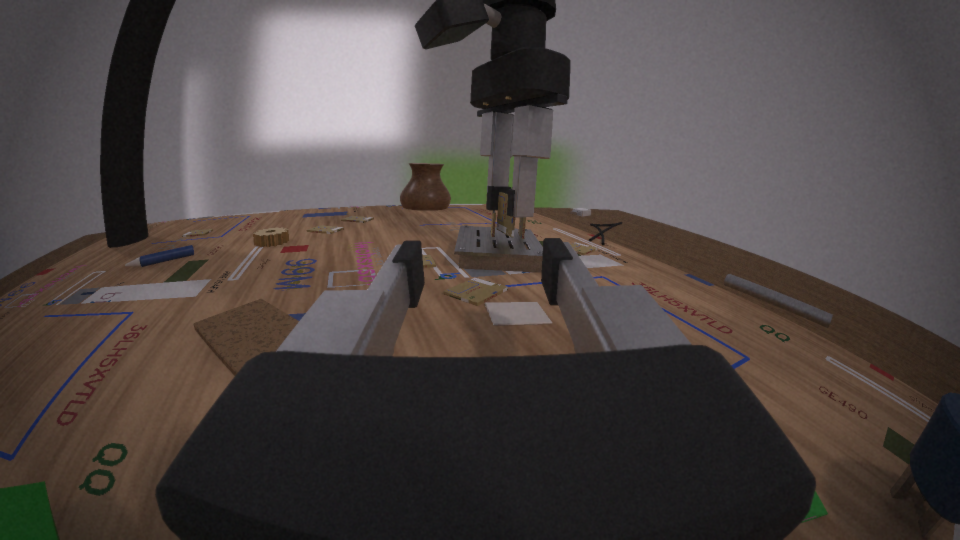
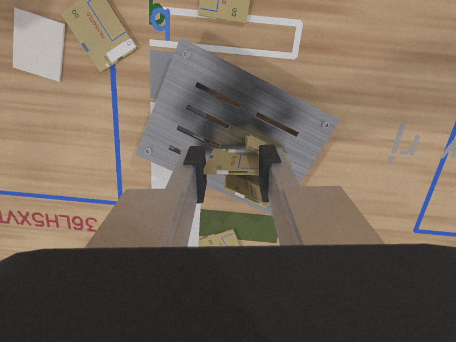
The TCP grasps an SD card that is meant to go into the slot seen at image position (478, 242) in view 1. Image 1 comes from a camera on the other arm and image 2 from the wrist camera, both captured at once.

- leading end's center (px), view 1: (504, 233)

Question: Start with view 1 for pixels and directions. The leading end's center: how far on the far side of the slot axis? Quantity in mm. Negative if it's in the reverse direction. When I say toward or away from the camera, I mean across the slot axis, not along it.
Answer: 22

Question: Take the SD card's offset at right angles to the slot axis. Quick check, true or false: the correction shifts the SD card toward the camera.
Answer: True
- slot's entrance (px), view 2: (218, 95)

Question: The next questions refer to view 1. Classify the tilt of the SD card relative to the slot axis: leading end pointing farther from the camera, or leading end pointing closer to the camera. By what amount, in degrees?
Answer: 4 deg farther

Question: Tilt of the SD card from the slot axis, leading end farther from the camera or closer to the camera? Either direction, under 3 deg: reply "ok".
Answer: farther

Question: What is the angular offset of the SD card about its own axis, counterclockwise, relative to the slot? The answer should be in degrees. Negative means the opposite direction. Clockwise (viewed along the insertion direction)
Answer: 27
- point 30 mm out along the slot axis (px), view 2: (213, 106)
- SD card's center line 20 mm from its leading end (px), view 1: (506, 209)
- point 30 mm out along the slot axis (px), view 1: (480, 203)
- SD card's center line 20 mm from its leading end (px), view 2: (232, 163)

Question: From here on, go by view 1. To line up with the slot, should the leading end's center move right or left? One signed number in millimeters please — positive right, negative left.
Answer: -20
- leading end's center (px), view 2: (235, 150)
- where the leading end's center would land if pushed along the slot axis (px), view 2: (235, 148)
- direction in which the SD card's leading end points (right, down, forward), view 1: [-0.05, 0.92, 0.38]
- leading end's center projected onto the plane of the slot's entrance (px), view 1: (504, 238)

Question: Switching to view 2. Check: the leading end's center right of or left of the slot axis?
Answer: right

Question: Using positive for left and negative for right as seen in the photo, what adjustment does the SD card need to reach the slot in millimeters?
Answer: +9 mm
